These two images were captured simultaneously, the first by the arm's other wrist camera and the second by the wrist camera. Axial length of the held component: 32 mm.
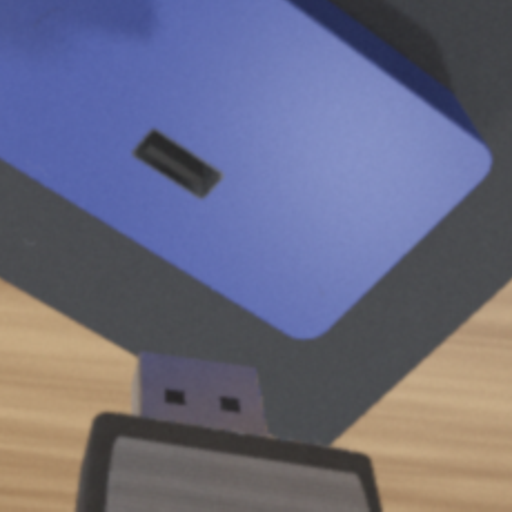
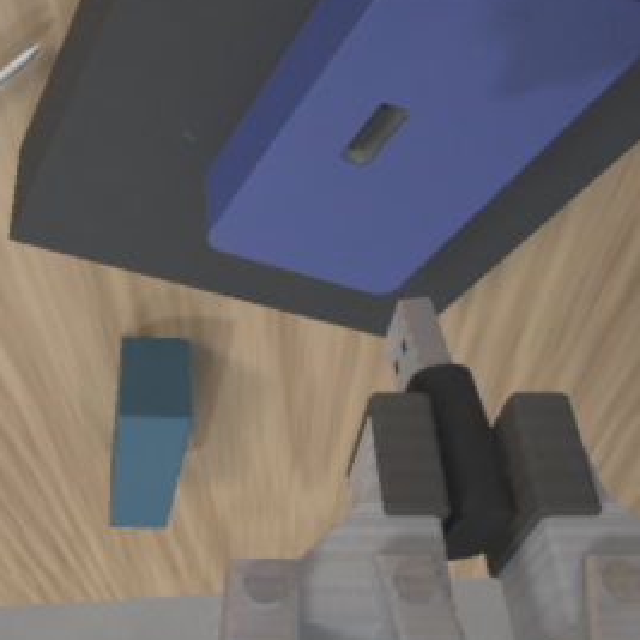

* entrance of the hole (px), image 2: (373, 135)
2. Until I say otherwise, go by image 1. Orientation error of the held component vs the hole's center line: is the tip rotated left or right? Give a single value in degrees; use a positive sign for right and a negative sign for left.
-3
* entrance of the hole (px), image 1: (178, 164)
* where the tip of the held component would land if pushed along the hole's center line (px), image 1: (187, 171)
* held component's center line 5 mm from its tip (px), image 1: (196, 414)
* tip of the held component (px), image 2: (405, 321)
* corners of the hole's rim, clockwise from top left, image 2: (382, 103), (408, 113), (364, 165), (340, 156)
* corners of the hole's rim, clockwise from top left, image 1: (153, 128), (223, 175), (202, 198), (132, 153)
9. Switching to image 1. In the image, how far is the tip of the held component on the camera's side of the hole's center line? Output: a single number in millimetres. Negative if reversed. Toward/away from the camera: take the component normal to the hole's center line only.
-1.1
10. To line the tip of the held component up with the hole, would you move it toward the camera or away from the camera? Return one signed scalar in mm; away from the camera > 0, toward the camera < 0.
-1.1
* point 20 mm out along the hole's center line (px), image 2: (393, 226)
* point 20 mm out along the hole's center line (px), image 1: (179, 258)
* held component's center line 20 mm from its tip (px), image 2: (446, 449)
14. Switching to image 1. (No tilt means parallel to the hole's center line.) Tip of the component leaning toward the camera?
No
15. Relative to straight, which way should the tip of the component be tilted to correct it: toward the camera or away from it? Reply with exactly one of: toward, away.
toward
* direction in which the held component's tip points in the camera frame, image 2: [-0.13, -0.82, 0.56]
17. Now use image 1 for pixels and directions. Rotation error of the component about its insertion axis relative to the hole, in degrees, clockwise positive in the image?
-25
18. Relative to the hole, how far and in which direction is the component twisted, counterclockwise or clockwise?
It's twisted 25° counterclockwise.
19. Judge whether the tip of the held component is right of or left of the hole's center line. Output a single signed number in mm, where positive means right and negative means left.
+1.3
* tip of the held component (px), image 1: (193, 376)
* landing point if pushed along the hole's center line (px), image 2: (367, 142)
